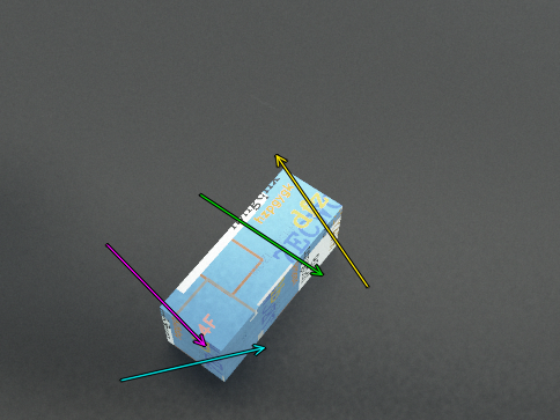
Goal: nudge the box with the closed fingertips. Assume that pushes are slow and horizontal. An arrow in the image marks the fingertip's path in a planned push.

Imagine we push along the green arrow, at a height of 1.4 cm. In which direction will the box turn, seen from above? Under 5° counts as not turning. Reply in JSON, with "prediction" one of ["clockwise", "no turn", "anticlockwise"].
{"prediction": "clockwise"}
